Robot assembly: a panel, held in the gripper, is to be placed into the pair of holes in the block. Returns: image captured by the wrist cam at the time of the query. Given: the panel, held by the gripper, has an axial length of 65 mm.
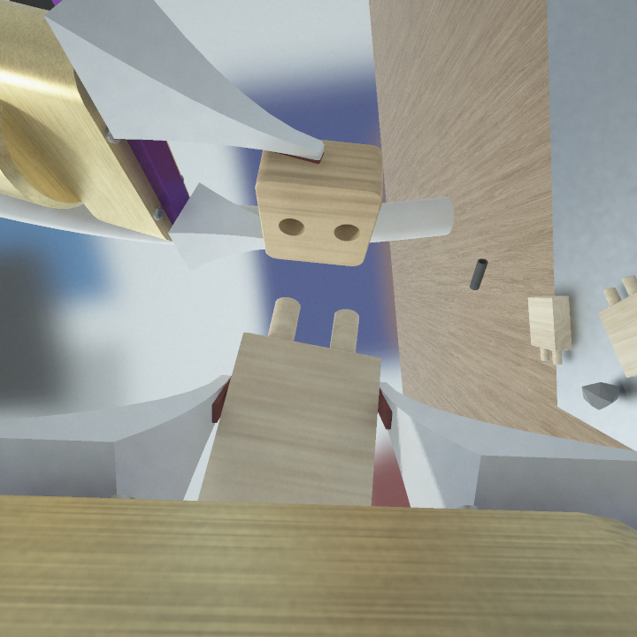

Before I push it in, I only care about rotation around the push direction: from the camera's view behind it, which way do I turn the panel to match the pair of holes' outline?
Counterclockwise
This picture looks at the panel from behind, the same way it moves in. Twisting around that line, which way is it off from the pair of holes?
Clockwise.
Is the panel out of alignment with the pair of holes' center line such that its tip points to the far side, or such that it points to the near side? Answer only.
Far side
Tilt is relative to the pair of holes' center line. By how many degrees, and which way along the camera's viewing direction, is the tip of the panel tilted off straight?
2° away from the camera
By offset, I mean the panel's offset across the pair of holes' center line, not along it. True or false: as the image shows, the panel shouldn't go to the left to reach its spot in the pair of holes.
False
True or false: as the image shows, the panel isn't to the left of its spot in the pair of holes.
True
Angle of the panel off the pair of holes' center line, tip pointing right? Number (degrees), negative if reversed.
4
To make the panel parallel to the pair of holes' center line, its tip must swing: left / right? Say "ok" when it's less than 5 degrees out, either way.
ok
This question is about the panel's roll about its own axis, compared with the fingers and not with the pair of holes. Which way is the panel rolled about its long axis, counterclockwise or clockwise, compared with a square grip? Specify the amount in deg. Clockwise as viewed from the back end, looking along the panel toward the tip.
5 degrees clockwise
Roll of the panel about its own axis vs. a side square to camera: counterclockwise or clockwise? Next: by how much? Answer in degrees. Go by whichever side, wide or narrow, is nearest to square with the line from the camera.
3 degrees clockwise
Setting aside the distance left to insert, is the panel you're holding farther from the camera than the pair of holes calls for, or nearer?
Farther
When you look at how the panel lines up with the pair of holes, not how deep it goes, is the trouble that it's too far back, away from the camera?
Yes
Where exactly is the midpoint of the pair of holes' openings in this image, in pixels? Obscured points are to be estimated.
[319, 230]
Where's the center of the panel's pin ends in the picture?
[317, 308]
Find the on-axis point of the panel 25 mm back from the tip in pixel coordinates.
[304, 388]
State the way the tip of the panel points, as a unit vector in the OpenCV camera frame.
[0.15, -0.89, 0.44]
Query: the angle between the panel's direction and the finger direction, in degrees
55
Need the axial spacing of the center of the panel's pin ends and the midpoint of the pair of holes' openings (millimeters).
27
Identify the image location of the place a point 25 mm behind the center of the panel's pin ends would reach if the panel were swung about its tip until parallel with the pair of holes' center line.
[310, 390]
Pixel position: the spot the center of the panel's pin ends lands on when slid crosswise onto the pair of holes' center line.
[311, 302]
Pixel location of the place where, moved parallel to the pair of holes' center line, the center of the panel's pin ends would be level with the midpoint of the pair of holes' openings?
[324, 237]
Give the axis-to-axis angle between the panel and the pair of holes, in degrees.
4
